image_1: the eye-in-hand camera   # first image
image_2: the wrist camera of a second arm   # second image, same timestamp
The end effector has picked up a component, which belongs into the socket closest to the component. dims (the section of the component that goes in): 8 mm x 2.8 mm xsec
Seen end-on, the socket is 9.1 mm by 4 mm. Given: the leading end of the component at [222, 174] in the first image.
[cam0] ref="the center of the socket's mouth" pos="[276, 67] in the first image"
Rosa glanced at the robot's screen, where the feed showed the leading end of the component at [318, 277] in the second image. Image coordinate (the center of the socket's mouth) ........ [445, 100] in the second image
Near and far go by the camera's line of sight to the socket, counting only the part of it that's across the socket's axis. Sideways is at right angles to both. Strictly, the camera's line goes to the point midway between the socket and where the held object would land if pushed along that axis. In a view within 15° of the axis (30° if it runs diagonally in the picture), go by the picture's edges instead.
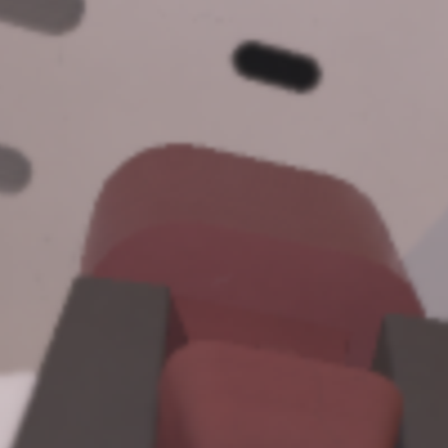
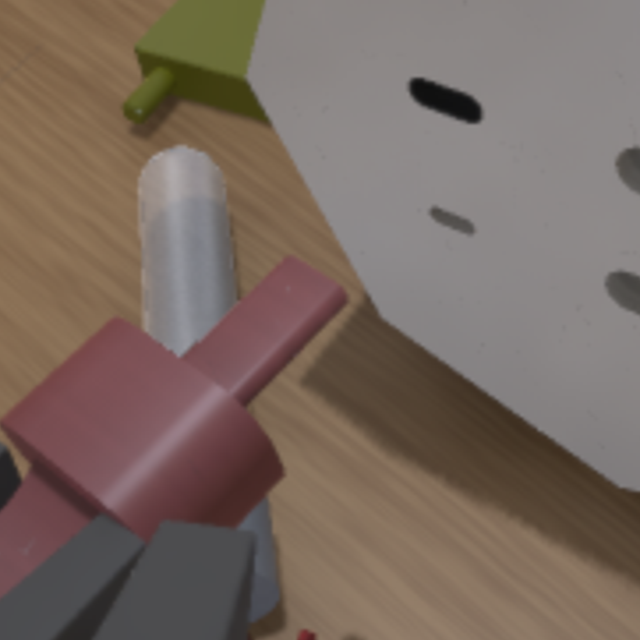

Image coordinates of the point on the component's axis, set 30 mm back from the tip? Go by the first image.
[251, 369]
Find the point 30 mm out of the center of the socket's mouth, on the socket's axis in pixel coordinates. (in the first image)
[250, 187]
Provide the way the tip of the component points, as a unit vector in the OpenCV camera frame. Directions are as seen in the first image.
[-0.09, -0.21, 0.97]
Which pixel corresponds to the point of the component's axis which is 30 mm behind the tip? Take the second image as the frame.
[75, 518]
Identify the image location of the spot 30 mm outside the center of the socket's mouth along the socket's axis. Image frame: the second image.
[284, 289]
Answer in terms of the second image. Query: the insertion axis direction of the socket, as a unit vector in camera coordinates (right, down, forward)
[0.48, -0.67, 0.57]
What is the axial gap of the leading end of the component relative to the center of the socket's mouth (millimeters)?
28 mm
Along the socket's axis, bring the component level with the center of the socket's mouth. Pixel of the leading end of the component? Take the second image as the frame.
[463, 103]
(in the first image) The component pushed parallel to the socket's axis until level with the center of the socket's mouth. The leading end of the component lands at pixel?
[252, 65]
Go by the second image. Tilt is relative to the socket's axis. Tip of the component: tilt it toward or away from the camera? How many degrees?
Away, 8.3°
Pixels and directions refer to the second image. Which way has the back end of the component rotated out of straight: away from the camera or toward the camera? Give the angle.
Away from the camera, 8.3°
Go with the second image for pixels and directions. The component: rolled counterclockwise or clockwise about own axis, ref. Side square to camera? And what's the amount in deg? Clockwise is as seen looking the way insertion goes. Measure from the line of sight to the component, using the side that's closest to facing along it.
Counterclockwise, 32.5 degrees
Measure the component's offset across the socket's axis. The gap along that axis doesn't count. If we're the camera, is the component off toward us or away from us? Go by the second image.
toward us
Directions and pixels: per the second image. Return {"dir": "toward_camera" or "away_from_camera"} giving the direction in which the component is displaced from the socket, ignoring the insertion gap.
{"dir": "toward_camera"}
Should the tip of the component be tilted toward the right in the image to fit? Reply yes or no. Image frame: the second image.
no
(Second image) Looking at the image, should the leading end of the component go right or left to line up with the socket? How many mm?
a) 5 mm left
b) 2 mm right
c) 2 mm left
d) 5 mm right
c
